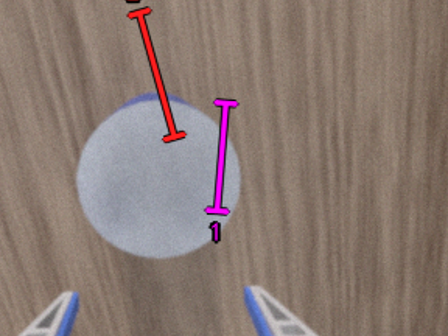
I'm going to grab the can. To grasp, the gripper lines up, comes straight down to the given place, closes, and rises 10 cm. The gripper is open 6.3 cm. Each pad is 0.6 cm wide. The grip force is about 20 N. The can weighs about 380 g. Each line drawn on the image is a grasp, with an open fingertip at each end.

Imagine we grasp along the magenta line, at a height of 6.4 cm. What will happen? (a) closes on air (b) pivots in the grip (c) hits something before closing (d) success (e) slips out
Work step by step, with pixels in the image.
Open fingertips: [217, 210] and [225, 103]
Way in: clear.
The fingers overlap it by 4.6 cm from their tips.
They meet a corner or a slope.
That's too steep for friction to hold.
Answer: e
